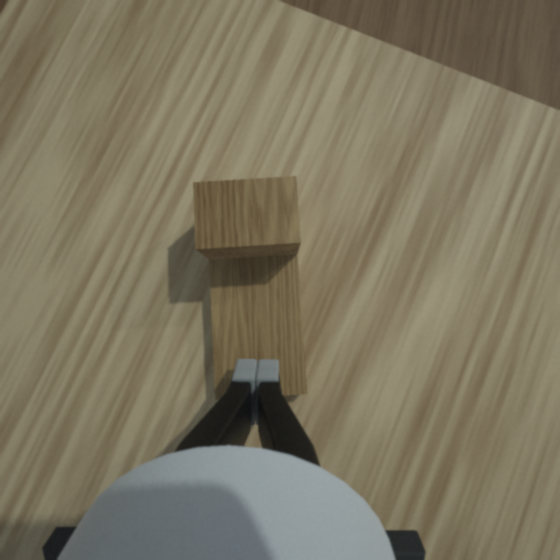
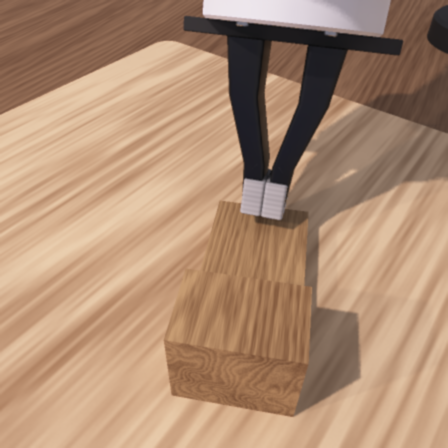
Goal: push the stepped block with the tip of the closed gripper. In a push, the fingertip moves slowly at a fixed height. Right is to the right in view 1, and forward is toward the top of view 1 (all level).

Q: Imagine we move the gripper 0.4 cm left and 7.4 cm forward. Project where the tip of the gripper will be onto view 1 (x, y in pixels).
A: [251, 231]

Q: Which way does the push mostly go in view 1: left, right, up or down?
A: up

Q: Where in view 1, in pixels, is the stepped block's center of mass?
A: [253, 266]

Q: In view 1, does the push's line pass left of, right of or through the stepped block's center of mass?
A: Through it

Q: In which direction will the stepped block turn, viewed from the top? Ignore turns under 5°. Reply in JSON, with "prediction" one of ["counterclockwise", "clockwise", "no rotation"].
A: {"prediction": "no rotation"}
